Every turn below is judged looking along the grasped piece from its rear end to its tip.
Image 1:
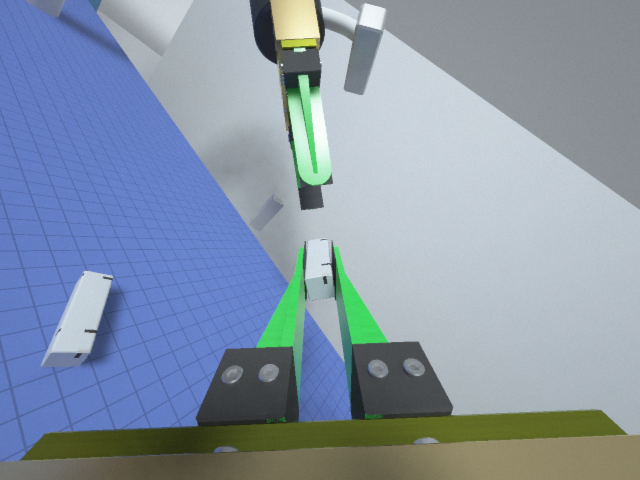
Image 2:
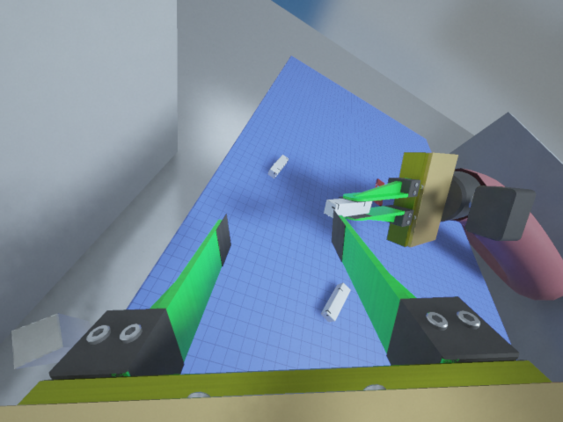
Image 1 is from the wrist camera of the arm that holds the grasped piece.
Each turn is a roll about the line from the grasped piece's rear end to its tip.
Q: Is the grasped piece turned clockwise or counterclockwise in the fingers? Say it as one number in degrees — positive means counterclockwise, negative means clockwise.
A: +8
